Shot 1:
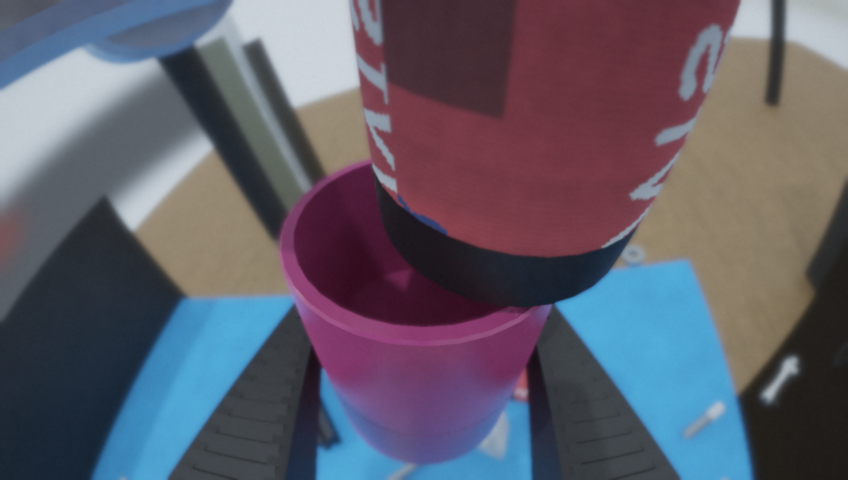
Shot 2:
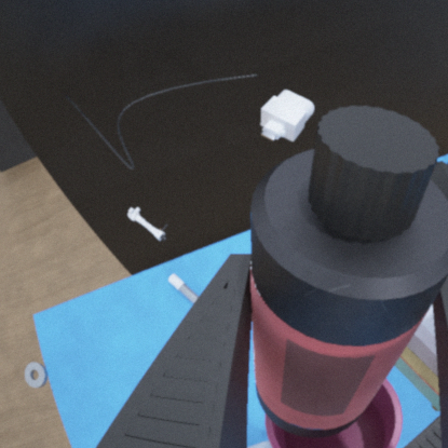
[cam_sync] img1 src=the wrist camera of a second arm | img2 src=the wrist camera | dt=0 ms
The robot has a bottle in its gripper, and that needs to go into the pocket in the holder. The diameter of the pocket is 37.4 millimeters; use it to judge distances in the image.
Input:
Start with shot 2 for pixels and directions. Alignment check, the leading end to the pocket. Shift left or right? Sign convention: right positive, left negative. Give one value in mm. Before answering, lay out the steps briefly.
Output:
Leading end at (312, 386), pocket at (333, 417)
Gap along the axis ≈ 3.0 mm
Pushed straight in, it lands at (312, 389)
Its miss has a component of 21.7 px left
Scale that way ≈ 3.28 px/mm
Offset = 21.7 / 3.28 = 6.6 mm
Answer: +6.6
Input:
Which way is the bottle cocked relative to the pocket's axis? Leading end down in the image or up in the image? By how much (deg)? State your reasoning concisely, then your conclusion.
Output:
Leading end at (312, 386)
50 mm back along its center line: (337, 294)
If it were straight, that would be at (296, 313)
The difference has a component of 21.8 px up in the image
At about 4.43 px/mm, that's 21.8 / 4.43 = 4.9 mm
Its tail end leans asin(4.9 / 50) = 6° that way, so its leading end points down in the image
Answer: Down, 6°
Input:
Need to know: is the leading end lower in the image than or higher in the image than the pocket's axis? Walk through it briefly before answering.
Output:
Leading end at (312, 386), pocket at (333, 417)
Gap along the axis ≈ 3.0 mm
Pushed straight in, it lands at (312, 389)
Its miss has a component of 27.5 px up in the image
Scale that way ≈ 3.05 px/mm
Offset = 27.5 / 3.05 = 9.0 mm
Answer: Higher
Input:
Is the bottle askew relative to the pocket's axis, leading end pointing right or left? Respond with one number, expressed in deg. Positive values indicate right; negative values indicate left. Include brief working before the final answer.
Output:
Leading end at (312, 386)
50 mm back along its center line: (337, 294)
If it were straight, that would be at (296, 313)
The difference has a component of 39.4 px right
At about 5.08 px/mm, that's 39.4 / 5.08 = 7.8 mm
Its tail end leans asin(7.8 / 50) = 9° that way, so its leading end points left
Answer: -9
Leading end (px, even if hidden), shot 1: (504, 203)
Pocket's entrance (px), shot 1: (423, 217)
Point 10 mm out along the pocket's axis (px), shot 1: (423, 155)
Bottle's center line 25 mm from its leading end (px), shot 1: (534, 25)
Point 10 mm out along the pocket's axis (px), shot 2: (333, 410)
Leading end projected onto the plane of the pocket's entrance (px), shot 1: (501, 220)
